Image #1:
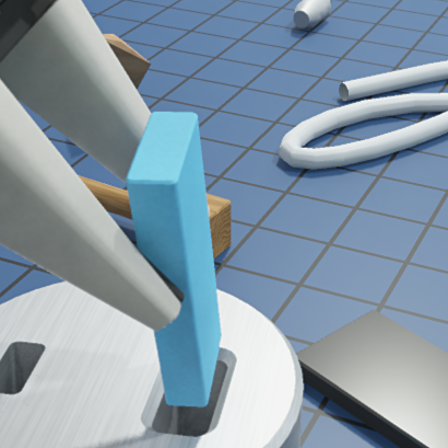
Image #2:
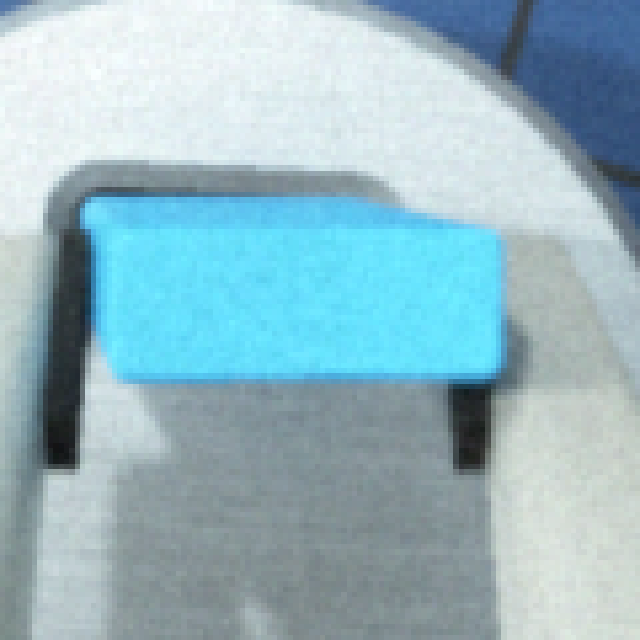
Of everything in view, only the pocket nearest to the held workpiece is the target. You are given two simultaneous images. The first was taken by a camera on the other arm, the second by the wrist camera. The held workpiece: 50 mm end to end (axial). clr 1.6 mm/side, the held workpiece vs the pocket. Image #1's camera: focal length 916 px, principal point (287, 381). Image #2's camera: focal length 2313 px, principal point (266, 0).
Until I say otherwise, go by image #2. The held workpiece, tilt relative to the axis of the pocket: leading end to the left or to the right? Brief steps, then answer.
Leading end at (224, 252)
50 mm back along its center line: (309, 305)
If it were straight, that would be at (207, 256)
The difference has a component of 102.1 px to the right
At about 19.12 px/mm, that's 102.1 / 19.12 = 5.3 mm
Its tail end leans asin(5.3 / 50) = 6° that way, so its leading end points to the left
Answer: Left
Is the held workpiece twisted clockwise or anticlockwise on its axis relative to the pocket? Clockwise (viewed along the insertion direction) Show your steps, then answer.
Across its leading end, its midline runs from (224, 301) to (224, 203)
Matched to the pocket, that would run from (222, 300) to (227, 203)
So it's rolled about 3° anticlockwise
Answer: Anticlockwise
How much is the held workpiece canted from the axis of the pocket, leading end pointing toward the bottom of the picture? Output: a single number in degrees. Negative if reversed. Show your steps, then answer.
Leading end at (224, 252)
50 mm back along its center line: (309, 305)
If it were straight, that would be at (207, 256)
The difference has a component of 49.1 px toward the bottom of the picture
At about 19.26 px/mm, that's 49.1 / 19.26 = 2.5 mm
Its tail end leans asin(2.5 / 50) = 3° that way, so its leading end points toward the top of the picture
Answer: -3
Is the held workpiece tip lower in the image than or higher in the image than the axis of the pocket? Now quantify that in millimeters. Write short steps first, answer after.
Leading end at (224, 252), pocket at (225, 265)
Gap along the axis ≈ 4.9 mm
Pushed straight in, it lands at (225, 252)
Its miss has a component of 13.9 px toward the top of the picture
Scale that way ≈ 13.26 px/mm
Offset = 13.9 / 13.26 = 1.0 mm
Answer: 1.0 mm higher
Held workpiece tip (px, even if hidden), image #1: (195, 368)
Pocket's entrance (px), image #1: (190, 387)
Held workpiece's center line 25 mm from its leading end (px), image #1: (180, 268)
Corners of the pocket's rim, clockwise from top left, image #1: (177, 348), (229, 353), (205, 431), (148, 424)
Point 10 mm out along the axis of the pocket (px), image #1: (188, 347)
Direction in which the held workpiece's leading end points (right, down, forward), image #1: [0.03, 0.70, 0.71]
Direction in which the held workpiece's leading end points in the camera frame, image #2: [-0.11, 0.05, 0.99]
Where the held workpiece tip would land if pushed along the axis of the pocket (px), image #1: (196, 387)
